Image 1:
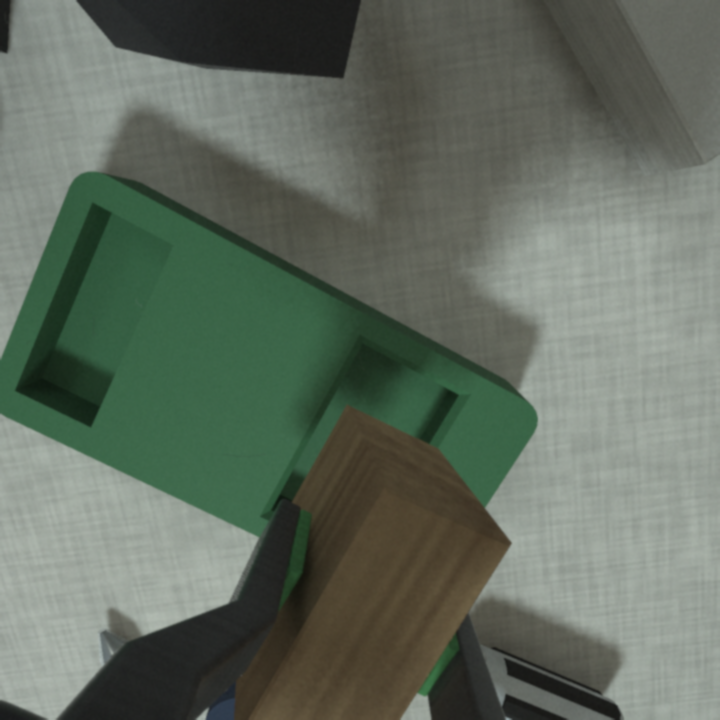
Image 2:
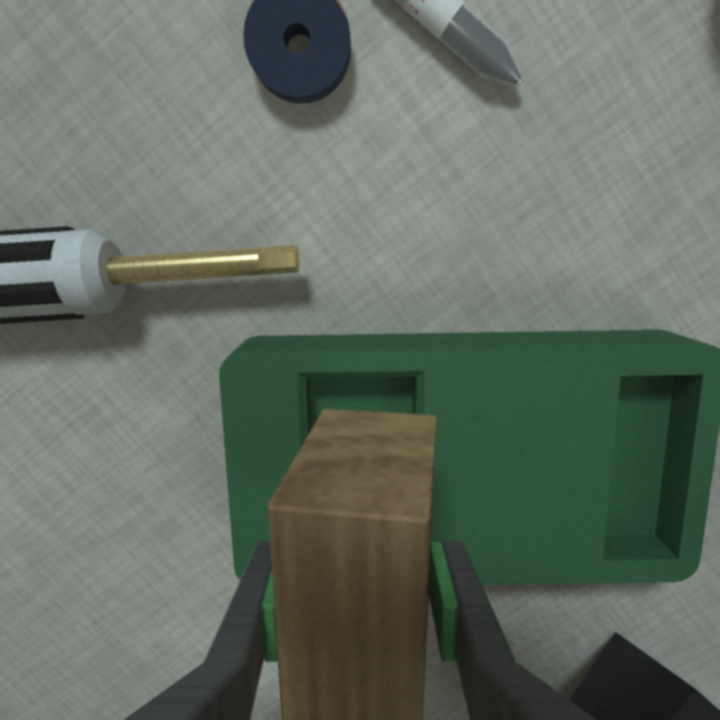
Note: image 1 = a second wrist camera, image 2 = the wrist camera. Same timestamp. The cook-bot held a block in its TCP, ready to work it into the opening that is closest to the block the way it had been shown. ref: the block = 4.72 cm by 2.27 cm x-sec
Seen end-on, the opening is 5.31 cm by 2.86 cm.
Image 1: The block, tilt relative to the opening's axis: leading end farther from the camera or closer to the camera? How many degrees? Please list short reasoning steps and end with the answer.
Leading end at (339, 519)
30 mm back along its center line: (364, 616)
If it were straight, that would be at (332, 615)
The difference has a component of 1.8 px farther from the camera
At about 5.35 px/mm, that's 1.8 / 5.35 = 0.3 mm
Its back end leans asin(0.3 / 30) = 1° that way, so its leading end points closer to the camera
Answer: Closer, 1 degree
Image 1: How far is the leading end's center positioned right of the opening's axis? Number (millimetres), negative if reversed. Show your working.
Leading end at (339, 519), opening at (362, 457)
Gap along the axis ≈ 28.1 mm
Pushed straight in, it lands at (343, 465)
Its miss has a component of 18.9 px left
Scale that way ≈ 3.78 px/mm
Offset = 18.9 / 3.78 = 5.0 mm
Answer: -5.0
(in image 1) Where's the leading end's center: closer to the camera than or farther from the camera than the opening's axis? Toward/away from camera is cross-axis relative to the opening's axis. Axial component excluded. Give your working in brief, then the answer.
Image 1: leading end at (339, 519), opening at (362, 457)
Image 2: leading end at (378, 513), opening at (362, 475)
Let g be the gap along the axis, d the offset away from image 1's camera, and s the offset to the right in image 1
s ≈ -5.0 mm
In image 1 it looks 13.2 mm out along the axis: 0.4 g + 0.92 d + 0.04 s = 13.2
In image 2 it looks 7.9 mm out along the axis: 0.43 g - 0.81 d + 0.41 s = 7.9
Solving: g = 27.8 mm, d = 2.5 mm
Answer: Farther
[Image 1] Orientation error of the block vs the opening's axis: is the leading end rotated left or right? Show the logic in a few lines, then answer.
Leading end at (339, 519)
30 mm back along its center line: (364, 616)
If it were straight, that would be at (332, 615)
The difference has a component of 32.1 px right
At about 6.19 px/mm, that's 32.1 / 6.19 = 5.2 mm
Its back end leans asin(5.2 / 30) = 10° that way, so its leading end points left
Answer: Left
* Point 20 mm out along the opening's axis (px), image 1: (362, 492)
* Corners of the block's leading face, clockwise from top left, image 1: (347, 406), (434, 448), (332, 621), (244, 590)
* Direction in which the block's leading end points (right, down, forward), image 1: [-0.17, -0.24, 0.95]
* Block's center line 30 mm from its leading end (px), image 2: (355, 616)
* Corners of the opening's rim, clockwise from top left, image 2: (305, 380), (417, 378), (415, 563), (312, 564)
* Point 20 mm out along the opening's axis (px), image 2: (363, 513)
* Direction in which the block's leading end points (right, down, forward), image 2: [0.16, -0.29, 0.94]
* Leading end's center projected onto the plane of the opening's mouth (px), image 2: (375, 459)
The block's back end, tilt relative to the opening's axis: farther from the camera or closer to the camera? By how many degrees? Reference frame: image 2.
Farther, 4 degrees
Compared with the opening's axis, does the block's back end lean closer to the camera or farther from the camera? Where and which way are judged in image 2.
Farther
